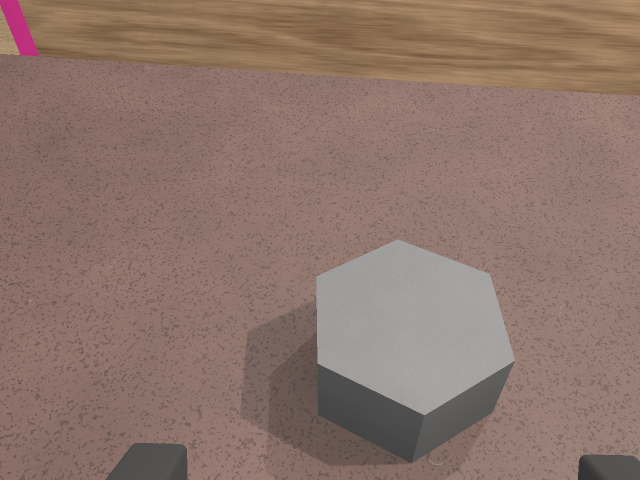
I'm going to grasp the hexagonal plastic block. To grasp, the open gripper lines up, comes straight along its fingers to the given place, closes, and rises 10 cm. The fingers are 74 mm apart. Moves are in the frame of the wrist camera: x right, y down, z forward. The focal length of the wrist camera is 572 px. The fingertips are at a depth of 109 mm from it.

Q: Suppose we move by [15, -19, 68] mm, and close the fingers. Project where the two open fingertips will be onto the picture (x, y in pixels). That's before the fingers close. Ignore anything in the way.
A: [285, 318] and [525, 323]

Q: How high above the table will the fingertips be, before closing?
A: 26 mm

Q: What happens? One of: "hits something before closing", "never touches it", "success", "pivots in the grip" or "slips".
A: success
